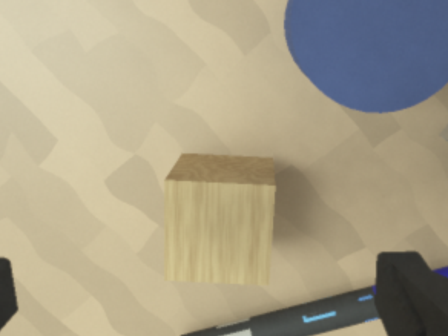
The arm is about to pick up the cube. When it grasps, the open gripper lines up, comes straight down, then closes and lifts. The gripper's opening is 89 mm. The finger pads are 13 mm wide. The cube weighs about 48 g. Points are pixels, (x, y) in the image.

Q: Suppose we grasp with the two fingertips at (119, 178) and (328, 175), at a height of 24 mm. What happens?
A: It's held firmly, and lifts cleanly.
